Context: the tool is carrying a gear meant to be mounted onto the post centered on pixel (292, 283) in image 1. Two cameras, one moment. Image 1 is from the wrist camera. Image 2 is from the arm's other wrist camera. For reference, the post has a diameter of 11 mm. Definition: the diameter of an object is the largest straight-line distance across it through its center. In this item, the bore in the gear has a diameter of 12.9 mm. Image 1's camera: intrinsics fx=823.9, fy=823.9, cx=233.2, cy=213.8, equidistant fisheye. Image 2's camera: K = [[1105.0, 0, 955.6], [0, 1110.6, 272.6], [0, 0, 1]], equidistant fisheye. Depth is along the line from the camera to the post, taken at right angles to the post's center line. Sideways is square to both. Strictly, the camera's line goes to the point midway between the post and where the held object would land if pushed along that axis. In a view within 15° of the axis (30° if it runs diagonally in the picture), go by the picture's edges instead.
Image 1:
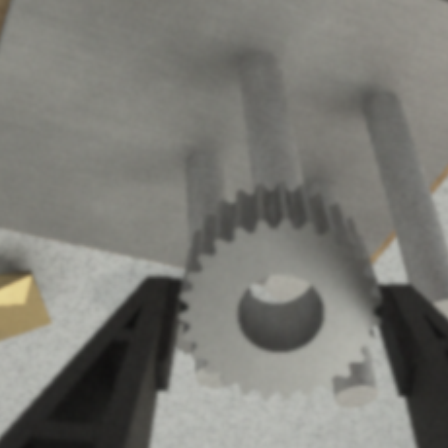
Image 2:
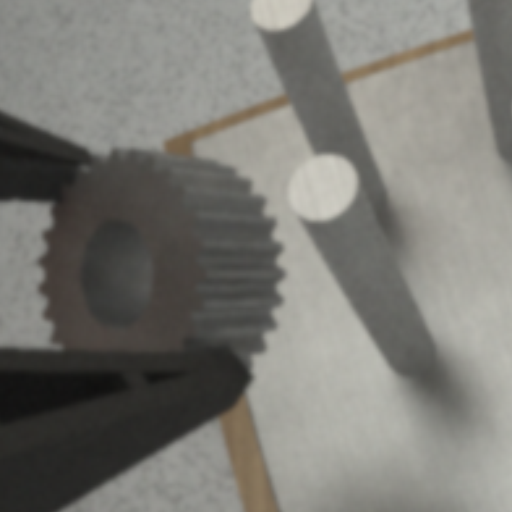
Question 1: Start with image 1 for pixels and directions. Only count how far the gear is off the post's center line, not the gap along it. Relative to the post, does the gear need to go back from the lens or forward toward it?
Back from the lens, 23 mm.
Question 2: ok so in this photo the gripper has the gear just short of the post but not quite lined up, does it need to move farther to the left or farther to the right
farther to the right
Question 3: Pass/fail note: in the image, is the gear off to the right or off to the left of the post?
Off to the left
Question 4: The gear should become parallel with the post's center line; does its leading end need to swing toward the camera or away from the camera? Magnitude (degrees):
Toward, 29°
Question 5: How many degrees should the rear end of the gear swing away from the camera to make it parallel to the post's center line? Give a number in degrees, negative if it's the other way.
29
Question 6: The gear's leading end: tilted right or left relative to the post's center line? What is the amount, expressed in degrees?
Right, 1°
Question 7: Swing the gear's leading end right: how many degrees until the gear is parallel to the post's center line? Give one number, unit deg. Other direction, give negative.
-1
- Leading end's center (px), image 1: (277, 268)
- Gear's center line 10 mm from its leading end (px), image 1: (279, 294)
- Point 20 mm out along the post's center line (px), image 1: (305, 370)
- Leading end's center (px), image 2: (198, 274)
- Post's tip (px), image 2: (322, 187)
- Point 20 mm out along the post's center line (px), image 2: (286, 114)
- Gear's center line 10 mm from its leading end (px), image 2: (151, 274)
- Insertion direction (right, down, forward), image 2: [-0.25, 0.41, 0.88]
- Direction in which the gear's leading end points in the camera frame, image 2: [0.00, 0.00, 1.00]
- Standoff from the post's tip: 13 mm
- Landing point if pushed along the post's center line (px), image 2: (231, 313)
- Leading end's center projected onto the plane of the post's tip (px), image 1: (269, 208)
